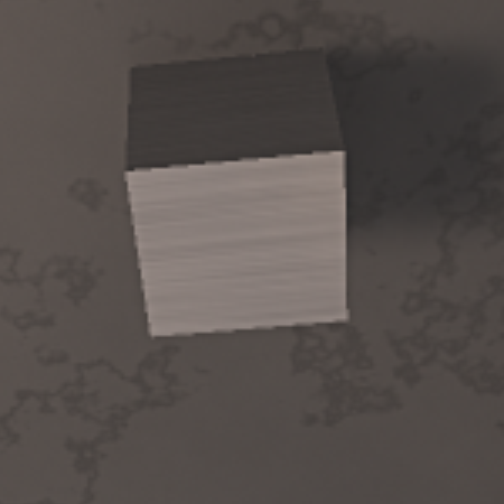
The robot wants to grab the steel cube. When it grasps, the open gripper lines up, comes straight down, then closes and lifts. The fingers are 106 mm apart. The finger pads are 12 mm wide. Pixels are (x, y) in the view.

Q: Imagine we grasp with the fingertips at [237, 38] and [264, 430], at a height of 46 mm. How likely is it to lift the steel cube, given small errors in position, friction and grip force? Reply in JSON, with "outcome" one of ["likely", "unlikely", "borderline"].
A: {"outcome": "borderline"}
